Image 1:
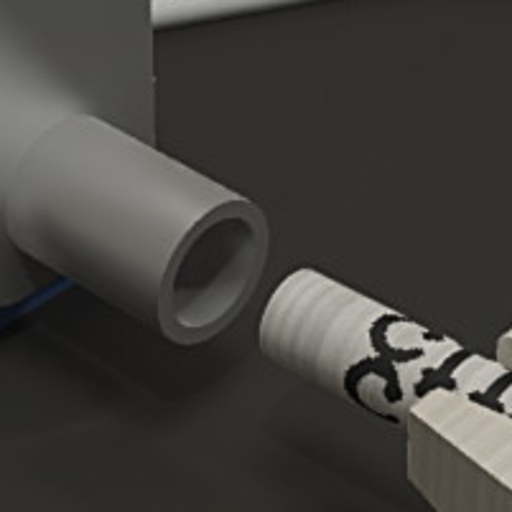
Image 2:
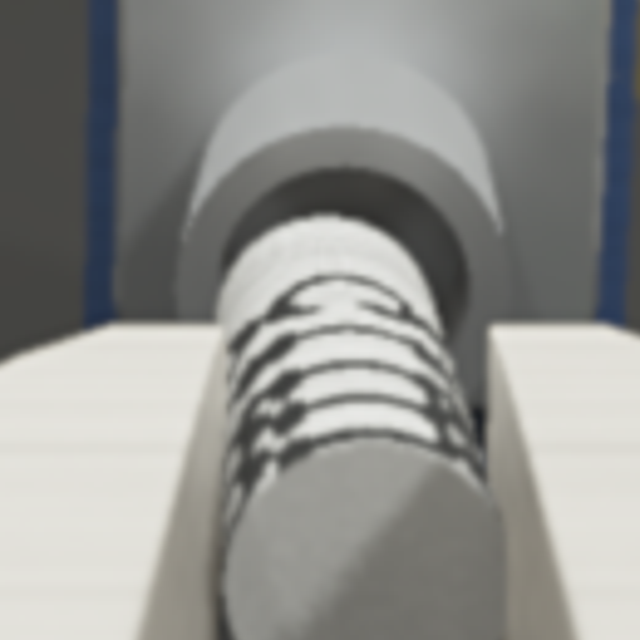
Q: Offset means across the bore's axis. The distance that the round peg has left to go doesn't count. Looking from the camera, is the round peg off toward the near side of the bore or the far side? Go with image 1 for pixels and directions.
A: Near side

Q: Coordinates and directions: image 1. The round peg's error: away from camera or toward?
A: Toward the camera.

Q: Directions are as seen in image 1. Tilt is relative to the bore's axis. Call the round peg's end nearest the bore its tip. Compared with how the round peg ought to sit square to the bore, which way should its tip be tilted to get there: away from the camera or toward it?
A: Away from the camera

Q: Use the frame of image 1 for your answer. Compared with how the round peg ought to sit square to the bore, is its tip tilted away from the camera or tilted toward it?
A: Toward it

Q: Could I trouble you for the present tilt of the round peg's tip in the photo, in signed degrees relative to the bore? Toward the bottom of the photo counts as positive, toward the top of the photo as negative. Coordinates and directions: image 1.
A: +2°

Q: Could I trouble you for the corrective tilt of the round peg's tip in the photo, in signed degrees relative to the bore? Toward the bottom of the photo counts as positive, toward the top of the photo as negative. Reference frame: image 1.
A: -2°

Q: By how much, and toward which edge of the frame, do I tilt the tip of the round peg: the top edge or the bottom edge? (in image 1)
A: 2° toward the top edge
